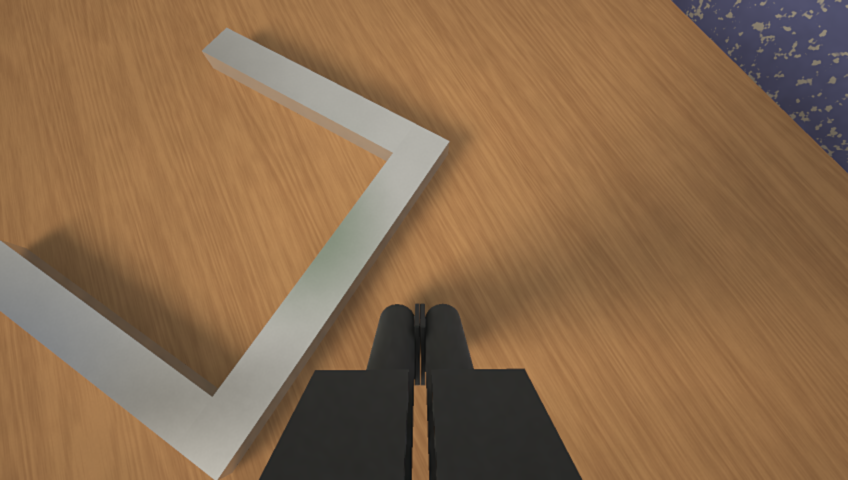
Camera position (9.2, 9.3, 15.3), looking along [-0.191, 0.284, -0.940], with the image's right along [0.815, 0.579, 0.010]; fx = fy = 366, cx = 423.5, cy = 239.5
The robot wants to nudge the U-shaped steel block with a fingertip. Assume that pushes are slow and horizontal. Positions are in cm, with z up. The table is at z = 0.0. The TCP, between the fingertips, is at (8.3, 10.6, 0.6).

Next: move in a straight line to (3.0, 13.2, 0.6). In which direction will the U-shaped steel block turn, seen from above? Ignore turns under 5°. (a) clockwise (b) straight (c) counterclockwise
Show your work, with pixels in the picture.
The push goes from (420, 329) to (356, 208).
In the picture, it goes mostly up.
The center of mass is at (260, 228).
The push's line passes right of the center of mass.
Pushing up, right of the center of mass, turns it counterclockwise.
Answer: c
